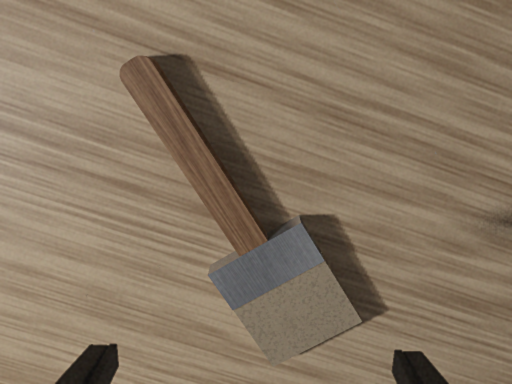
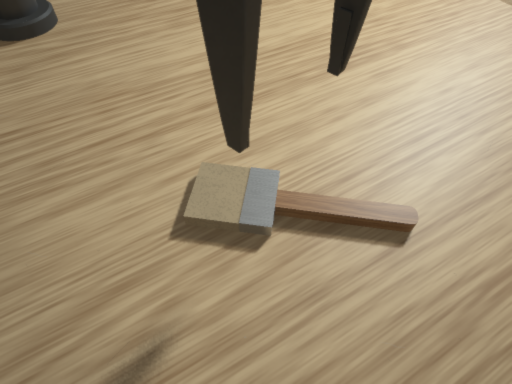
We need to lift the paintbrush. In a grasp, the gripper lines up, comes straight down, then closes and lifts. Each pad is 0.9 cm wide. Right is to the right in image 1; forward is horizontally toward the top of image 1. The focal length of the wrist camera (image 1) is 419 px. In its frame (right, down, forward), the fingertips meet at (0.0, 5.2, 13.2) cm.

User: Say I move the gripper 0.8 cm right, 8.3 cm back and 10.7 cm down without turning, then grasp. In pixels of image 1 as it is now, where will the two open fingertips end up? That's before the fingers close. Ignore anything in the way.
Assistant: (200, 357) and (340, 360)

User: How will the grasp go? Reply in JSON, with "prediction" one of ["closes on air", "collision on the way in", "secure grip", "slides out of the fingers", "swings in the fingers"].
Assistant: {"prediction": "slides out of the fingers"}
